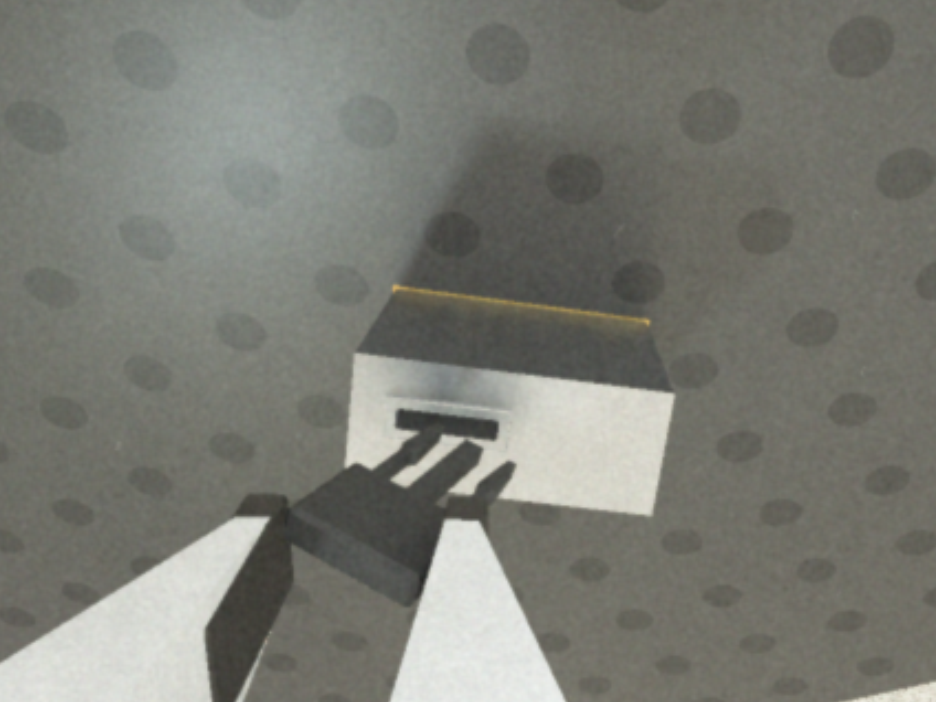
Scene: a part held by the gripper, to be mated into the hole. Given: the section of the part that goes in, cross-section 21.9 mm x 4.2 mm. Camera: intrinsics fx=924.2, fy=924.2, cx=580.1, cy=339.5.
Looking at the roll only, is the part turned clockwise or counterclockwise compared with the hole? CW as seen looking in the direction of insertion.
clockwise
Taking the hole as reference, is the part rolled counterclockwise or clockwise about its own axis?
clockwise
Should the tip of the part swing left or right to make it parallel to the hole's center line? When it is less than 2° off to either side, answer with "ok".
left
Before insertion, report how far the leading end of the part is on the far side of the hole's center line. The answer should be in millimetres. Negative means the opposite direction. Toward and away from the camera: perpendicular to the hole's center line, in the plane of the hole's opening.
1
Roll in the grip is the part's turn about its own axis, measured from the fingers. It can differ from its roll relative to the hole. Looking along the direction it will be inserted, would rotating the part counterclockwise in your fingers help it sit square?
Yes
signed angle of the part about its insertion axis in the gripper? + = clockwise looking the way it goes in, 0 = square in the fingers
+19°
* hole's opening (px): (447, 424)
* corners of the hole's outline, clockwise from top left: (396, 408), (499, 420), (497, 441), (393, 429)
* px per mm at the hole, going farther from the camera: 4.3
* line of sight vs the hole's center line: 23°
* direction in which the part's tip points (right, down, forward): [0.33, -0.26, 0.91]
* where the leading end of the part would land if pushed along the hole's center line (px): (476, 434)
